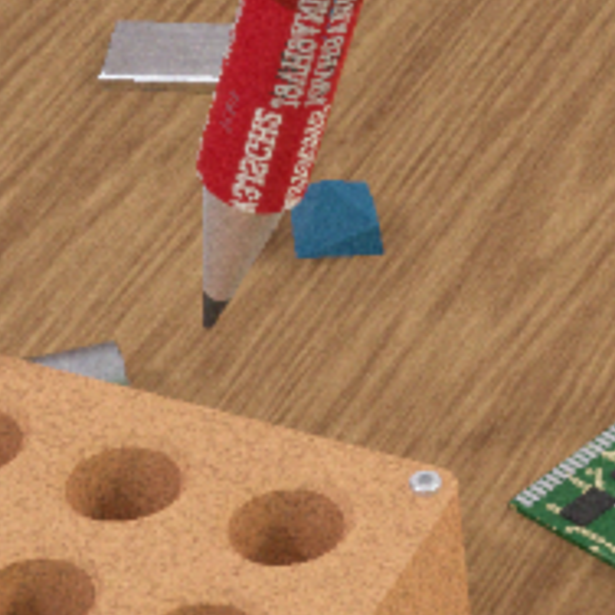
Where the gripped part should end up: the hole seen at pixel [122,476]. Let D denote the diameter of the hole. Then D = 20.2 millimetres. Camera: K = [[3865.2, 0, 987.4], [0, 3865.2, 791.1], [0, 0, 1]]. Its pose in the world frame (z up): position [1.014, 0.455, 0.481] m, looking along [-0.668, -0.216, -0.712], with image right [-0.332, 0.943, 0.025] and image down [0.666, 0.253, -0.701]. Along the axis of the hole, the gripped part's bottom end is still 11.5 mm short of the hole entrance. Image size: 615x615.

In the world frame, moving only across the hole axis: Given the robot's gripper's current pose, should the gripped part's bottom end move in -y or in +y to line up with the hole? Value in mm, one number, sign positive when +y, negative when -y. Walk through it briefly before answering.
Move right ≈ -18.7 mm, along [-0.55, 0.83, 0.00]
Move away from the camera ≈ -23.9 mm, along [-0.83, -0.55, 0.00]
y: -18.7 × 0.83 + -23.9 × -0.55 = -2.4 mm
Final answer: -2.4
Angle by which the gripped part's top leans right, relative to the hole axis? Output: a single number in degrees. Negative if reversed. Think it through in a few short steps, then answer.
Bottom at [207, 325]
50 mm back along its center line: [265, 124]
If it were straight, that would be at [172, 90]
The difference has a component of 86.0 px right
At about 6.07 px/mm, that's 86.0 / 6.07 = 14.2 mm
Its top leans asin(14.2 / 50) = 16° that way, so its bottom points left
Final answer: 16
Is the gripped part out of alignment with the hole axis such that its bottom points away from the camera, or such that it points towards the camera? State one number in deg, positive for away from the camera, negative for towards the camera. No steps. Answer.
11
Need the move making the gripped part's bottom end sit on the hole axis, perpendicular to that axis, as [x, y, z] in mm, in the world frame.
[30.2, -2.4, 0.0]
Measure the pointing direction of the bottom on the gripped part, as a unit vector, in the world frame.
[0.01, -0.33, -0.94]
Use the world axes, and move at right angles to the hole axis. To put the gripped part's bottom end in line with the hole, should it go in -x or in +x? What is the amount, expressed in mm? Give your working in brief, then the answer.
Move right ≈ -18.7 mm, along [-0.55, 0.83, 0.00]
Move away from the camera ≈ -23.9 mm, along [-0.83, -0.55, 0.00]
x: -18.7 × -0.55 + -23.9 × -0.83 = 30.1 mm
Final answer: +x, 30.1 mm
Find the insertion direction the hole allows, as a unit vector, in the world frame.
[0.00, 0.00, -1.00]
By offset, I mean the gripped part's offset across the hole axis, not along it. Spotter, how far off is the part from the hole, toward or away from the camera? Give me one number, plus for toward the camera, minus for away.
-23.9 mm
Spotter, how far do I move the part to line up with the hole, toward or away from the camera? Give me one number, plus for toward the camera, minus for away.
+23.9 mm
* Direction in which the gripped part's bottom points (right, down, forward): [-0.34, 0.58, 0.74]
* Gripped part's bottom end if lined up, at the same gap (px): [113, 425]
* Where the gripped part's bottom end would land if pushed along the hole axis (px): [215, 376]
